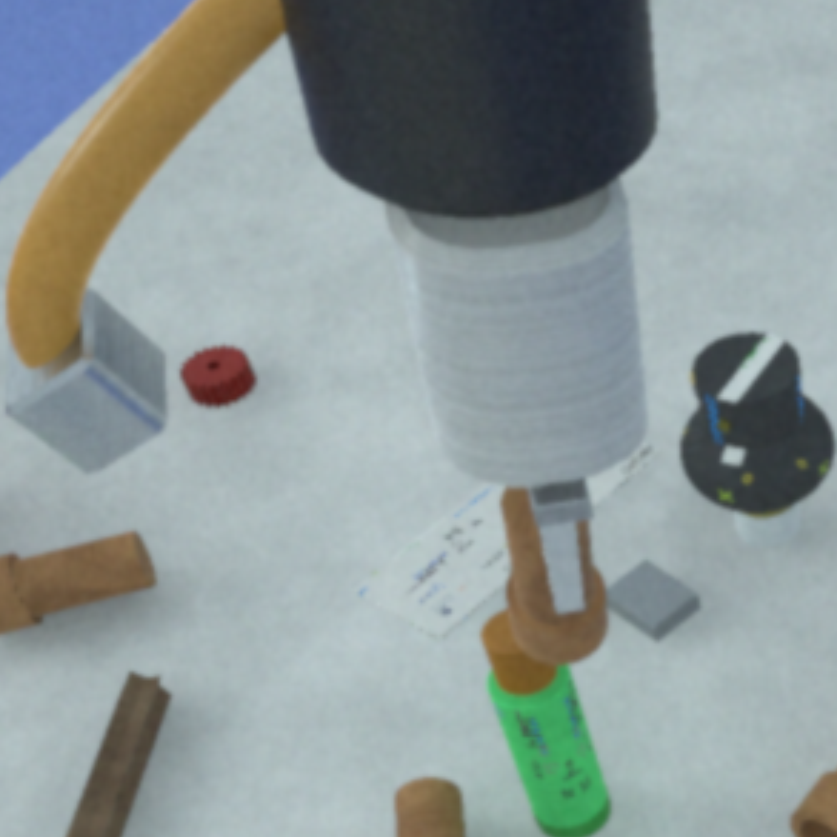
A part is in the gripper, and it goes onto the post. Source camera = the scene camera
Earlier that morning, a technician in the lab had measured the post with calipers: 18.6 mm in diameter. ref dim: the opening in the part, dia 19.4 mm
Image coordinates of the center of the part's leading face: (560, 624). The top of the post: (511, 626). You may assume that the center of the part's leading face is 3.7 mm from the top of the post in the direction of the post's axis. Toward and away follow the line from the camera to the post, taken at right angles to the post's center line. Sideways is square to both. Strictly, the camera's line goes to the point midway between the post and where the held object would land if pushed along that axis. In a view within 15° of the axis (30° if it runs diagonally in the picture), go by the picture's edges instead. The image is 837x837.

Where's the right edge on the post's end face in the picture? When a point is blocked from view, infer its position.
(535, 619)
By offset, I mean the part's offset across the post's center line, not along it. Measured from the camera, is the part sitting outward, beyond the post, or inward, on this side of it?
Inward
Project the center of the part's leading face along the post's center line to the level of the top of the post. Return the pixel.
(562, 632)
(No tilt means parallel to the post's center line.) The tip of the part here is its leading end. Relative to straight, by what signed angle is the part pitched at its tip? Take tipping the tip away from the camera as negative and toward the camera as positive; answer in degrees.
-14.8°
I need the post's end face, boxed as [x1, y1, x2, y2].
[485, 607, 536, 644]
